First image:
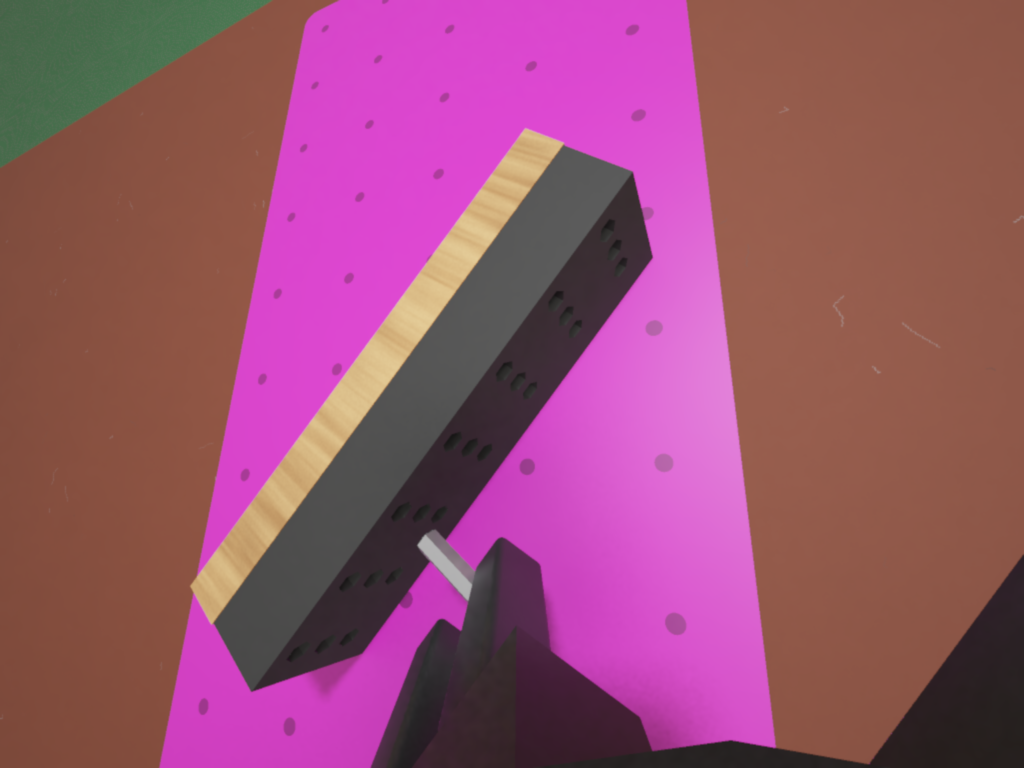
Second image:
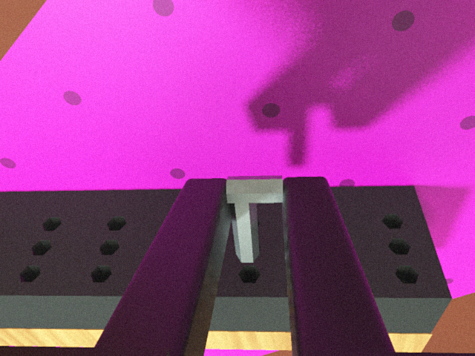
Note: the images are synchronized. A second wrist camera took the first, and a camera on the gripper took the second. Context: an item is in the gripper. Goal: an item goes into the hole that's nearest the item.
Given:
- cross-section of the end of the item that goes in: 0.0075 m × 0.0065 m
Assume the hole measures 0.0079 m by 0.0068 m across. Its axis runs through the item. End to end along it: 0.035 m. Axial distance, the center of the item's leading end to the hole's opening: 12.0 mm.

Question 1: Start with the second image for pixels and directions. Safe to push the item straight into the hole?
Yes. It's lined up and straight, so guide it straight in.
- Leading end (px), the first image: (426, 538)
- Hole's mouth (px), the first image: (401, 511)
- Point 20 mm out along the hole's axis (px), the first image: (444, 558)
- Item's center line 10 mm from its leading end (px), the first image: (449, 563)
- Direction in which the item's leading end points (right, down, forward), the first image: [-0.71, -0.52, 0.47]
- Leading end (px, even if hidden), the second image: (247, 254)
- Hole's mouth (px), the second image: (249, 274)
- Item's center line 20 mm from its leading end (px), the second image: (244, 215)
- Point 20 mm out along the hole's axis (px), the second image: (246, 240)
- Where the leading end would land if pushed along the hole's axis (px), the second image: (249, 274)
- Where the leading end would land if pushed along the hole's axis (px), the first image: (401, 511)
